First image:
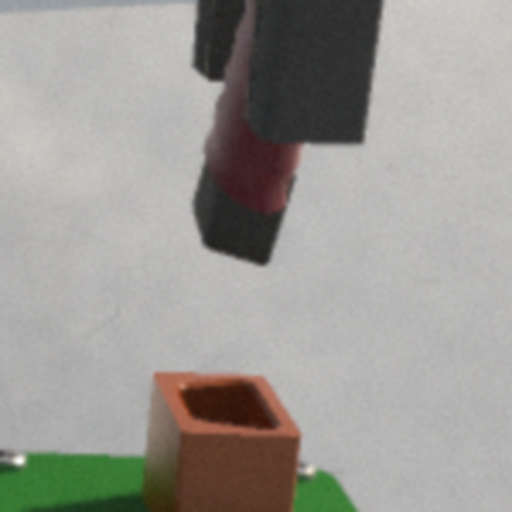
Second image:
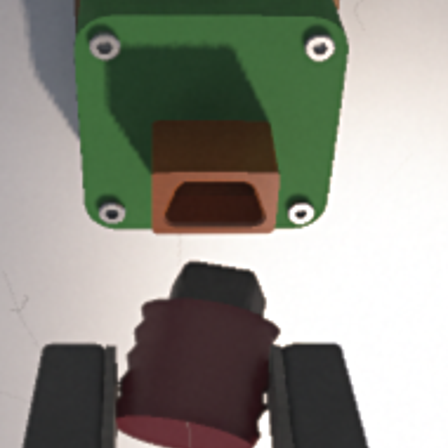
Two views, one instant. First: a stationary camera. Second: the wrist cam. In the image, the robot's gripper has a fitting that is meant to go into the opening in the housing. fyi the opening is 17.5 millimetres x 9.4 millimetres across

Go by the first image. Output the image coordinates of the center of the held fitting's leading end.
[227, 231]
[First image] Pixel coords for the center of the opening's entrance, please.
[224, 402]
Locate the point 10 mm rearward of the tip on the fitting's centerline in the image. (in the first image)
[250, 154]
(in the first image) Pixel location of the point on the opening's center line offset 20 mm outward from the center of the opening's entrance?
[241, 239]
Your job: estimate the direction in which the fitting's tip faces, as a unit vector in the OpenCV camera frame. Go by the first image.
[-0.15, 0.84, 0.52]
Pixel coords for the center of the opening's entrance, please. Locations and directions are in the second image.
[214, 204]
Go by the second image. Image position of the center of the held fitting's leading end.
[220, 279]
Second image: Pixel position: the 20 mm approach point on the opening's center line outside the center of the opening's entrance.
[220, 283]
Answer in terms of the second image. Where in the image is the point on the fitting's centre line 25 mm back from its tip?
[188, 412]
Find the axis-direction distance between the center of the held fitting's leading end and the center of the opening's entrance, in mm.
20.9 mm
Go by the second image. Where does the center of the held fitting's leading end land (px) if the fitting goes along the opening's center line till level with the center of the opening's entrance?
[214, 196]
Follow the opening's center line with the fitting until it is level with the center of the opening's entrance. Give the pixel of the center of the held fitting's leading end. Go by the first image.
[209, 402]
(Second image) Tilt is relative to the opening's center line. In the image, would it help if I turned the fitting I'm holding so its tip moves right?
No
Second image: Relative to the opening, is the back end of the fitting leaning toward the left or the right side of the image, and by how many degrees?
Toward the left side, 14 degrees
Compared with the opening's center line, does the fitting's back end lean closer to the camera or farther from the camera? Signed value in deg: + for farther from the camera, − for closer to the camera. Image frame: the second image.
6
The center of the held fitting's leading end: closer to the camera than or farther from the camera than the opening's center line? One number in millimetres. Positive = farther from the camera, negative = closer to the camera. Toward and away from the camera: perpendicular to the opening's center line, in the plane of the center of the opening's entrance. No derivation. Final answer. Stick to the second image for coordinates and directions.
-1.8
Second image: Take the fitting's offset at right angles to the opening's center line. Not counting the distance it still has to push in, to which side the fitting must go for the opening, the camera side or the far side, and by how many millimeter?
To the far side, 1.8 mm.
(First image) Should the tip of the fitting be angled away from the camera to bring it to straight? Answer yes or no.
no
